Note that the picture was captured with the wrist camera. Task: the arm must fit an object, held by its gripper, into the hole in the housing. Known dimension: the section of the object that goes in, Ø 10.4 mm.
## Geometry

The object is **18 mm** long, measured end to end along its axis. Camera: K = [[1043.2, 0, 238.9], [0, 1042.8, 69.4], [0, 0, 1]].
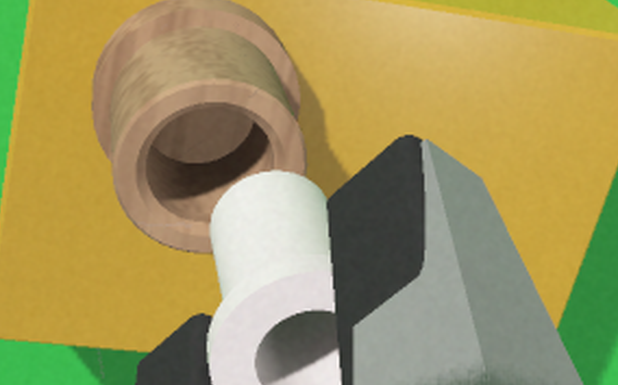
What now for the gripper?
Move the object 4.0 mm to the left and 2.7 mm further from the camera. Then slide it straight in.
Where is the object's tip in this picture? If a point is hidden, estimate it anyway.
[271, 225]
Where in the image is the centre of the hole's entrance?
[211, 170]
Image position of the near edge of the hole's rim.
[196, 114]
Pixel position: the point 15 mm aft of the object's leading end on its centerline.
[304, 335]
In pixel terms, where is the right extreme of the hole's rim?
[274, 154]
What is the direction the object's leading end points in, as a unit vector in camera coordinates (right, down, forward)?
[-0.13, -0.38, 0.92]
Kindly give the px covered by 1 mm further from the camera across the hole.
8.8
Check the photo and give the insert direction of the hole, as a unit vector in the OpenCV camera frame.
[-0.13, -0.38, 0.92]
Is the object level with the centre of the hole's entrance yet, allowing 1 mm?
no
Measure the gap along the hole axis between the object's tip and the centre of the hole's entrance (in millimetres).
17.0 mm
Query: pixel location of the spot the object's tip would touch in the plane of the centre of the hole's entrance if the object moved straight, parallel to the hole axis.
[244, 137]
